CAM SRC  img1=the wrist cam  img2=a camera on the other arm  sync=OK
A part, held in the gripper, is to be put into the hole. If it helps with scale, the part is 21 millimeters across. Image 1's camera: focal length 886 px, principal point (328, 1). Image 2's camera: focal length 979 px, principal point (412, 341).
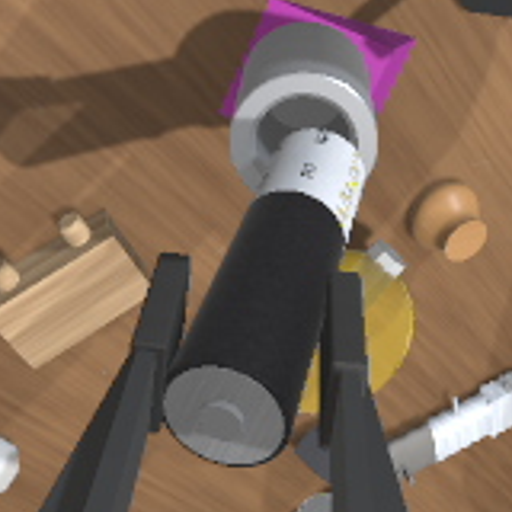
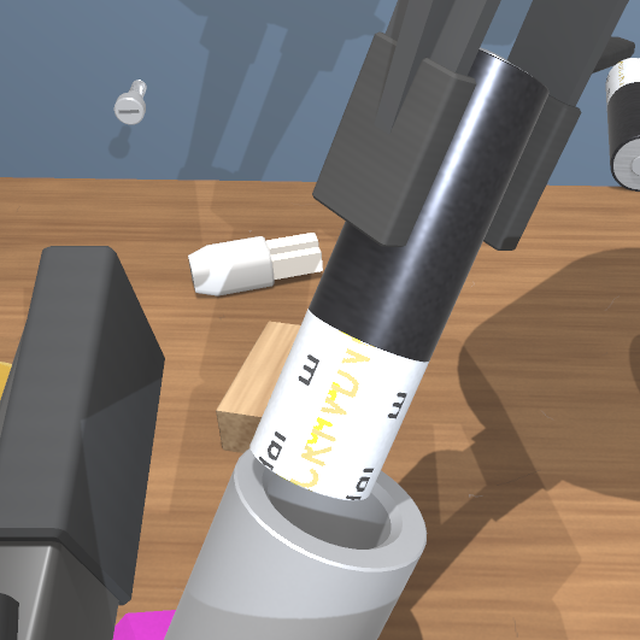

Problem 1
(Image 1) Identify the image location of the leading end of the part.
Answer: (318, 169)

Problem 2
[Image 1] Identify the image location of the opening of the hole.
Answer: (303, 144)

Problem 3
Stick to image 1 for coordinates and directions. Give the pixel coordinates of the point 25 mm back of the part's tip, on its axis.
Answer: (292, 237)

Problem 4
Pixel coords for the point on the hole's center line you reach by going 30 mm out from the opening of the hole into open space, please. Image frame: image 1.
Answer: (300, 208)

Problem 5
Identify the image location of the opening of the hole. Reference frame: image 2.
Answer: (333, 499)

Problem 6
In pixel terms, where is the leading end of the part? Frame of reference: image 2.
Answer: (309, 470)

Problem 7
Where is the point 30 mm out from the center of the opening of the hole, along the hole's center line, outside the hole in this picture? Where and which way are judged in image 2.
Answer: (404, 345)

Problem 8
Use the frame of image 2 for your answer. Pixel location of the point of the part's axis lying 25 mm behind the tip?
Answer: (370, 330)

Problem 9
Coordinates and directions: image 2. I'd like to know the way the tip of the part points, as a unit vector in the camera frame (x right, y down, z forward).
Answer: [-0.40, 0.91, 0.13]

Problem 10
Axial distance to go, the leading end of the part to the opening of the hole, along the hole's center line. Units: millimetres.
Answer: 3.7 mm

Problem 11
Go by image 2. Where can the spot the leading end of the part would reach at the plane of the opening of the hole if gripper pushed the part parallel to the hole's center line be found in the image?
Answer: (301, 488)

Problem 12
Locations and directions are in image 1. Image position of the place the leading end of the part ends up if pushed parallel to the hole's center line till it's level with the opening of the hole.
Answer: (318, 162)

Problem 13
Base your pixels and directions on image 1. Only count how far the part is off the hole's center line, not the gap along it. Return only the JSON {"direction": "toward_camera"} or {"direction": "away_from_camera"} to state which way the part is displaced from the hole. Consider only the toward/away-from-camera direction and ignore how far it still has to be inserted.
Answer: {"direction": "away_from_camera"}

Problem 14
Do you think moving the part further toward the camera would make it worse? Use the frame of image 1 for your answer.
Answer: No

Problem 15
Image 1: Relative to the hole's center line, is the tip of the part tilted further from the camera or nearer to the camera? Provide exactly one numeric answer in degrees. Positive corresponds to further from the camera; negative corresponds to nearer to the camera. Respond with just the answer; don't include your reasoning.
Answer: -7

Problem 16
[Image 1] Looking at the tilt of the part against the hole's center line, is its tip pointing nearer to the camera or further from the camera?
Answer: nearer

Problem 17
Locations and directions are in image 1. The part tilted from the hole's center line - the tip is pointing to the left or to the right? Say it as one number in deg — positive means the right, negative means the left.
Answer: 12

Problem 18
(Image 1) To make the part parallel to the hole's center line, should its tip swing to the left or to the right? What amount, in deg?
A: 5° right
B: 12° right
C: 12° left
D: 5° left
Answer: C

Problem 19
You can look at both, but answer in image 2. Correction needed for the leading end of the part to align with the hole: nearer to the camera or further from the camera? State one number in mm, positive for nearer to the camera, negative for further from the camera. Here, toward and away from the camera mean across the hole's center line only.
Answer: -1.2

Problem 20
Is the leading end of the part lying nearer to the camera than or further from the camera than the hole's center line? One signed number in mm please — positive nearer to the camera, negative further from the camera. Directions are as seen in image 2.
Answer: 1.2

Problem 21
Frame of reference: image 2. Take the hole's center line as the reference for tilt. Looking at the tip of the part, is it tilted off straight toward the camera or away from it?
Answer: Toward

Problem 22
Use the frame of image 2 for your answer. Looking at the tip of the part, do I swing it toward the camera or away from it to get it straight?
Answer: Away
